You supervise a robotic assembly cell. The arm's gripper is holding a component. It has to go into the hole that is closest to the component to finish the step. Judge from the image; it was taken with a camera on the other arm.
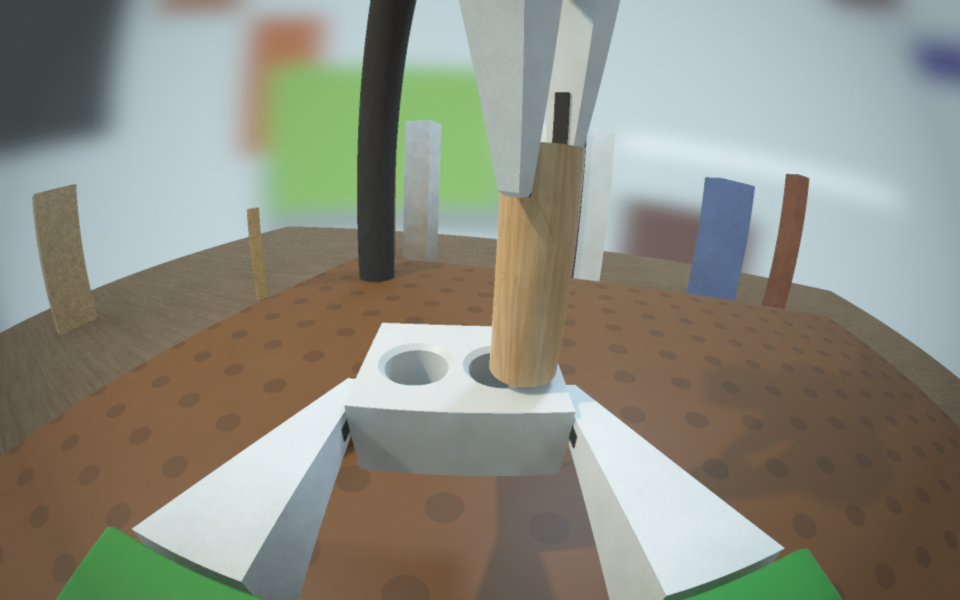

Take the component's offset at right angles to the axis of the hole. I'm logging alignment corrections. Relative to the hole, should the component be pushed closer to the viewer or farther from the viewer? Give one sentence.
It should be pushed farther from the viewer.
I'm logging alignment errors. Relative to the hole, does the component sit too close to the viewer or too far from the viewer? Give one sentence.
It sits too close to the viewer.
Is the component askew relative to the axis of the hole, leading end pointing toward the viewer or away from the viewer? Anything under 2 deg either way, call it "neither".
neither
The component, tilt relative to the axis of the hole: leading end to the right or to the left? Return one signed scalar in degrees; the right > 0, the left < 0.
0
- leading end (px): (522, 367)
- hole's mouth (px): (501, 364)
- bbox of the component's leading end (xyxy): [489, 349, 556, 387]
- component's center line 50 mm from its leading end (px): (538, 214)
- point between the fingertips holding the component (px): (540, 193)
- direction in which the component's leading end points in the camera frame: [-0.04, 0.92, 0.40]
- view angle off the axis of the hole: 56 deg
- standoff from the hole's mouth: 3.1 mm
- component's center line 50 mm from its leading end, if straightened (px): (538, 214)
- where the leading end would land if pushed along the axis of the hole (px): (522, 374)
